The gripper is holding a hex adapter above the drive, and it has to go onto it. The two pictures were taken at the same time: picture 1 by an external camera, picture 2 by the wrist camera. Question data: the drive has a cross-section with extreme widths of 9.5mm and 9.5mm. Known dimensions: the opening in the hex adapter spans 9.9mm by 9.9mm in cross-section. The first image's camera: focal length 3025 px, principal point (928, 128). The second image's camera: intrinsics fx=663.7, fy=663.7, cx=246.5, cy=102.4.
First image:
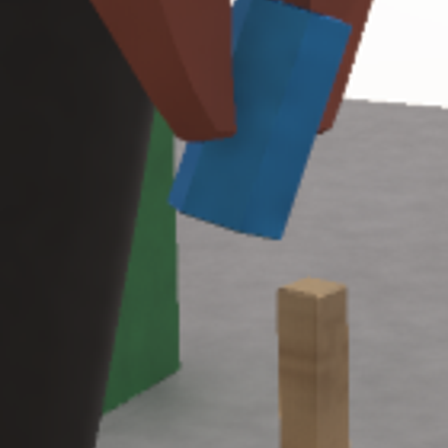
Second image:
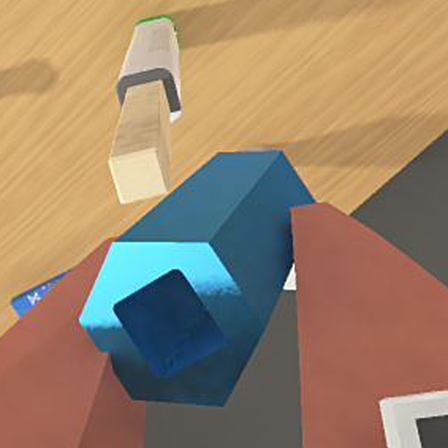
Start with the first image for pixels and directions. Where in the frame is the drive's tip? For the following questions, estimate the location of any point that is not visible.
(312, 285)
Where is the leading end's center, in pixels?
(223, 222)
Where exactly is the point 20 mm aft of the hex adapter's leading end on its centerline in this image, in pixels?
(259, 115)
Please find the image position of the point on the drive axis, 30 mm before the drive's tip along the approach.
(309, 127)
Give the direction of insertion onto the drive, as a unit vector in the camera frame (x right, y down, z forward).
[-0.03, 0.97, 0.23]
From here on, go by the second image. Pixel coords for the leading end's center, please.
(254, 205)
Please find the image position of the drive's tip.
(139, 177)
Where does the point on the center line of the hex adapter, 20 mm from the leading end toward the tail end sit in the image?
(221, 251)
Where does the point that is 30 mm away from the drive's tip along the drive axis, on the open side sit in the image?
(129, 254)
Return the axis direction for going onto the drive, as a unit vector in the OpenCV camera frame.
[-0.11, -0.26, 0.96]
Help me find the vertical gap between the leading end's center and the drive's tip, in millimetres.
16
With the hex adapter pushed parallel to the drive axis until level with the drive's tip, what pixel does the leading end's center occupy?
(244, 171)
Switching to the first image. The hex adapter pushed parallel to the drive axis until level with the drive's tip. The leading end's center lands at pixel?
(225, 307)
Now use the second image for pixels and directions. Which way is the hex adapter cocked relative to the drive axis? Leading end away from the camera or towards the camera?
Away
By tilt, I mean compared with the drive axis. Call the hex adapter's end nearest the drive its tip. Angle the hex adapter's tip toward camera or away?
toward
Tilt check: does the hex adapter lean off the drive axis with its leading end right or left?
Right
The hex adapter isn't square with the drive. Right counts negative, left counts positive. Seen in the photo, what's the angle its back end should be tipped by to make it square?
-20°
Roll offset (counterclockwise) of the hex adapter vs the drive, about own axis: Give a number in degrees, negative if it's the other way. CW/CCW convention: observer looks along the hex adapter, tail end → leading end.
23
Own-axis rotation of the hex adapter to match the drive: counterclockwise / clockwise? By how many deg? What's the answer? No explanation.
23° clockwise
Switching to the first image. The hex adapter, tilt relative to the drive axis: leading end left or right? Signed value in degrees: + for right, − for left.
-19
